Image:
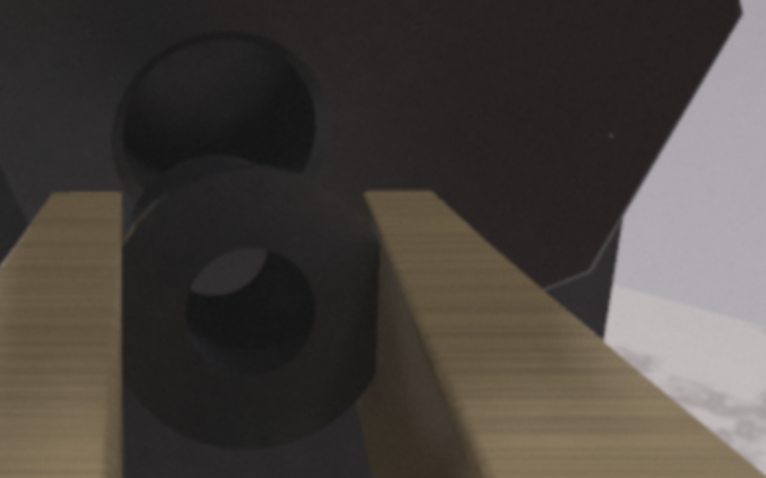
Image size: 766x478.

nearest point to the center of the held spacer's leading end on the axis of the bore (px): (259, 237)
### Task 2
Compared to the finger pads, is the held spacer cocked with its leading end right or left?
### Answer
left
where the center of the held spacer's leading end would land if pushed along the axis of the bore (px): (182, 142)
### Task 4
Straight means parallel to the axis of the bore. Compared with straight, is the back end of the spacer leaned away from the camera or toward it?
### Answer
Toward the camera
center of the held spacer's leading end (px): (214, 242)
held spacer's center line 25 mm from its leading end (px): (247, 305)
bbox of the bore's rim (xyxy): [124, 44, 318, 226]
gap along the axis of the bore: 25.0 mm
